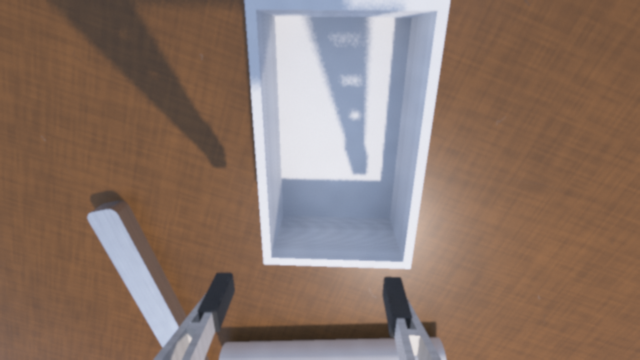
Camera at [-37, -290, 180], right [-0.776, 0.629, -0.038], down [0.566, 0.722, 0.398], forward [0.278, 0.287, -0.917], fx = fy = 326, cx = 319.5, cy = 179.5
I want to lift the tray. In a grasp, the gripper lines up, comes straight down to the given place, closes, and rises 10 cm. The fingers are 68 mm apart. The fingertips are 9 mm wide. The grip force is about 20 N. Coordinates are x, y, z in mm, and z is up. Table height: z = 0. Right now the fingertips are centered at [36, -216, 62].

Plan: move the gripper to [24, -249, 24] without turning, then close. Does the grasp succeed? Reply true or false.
true

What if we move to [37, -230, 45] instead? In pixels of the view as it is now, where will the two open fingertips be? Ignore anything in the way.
[223, 242] and [360, 245]

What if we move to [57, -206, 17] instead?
[242, 258] and [353, 260]

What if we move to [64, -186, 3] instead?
[260, 269] and [361, 272]

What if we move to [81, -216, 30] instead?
[195, 281] and [310, 284]
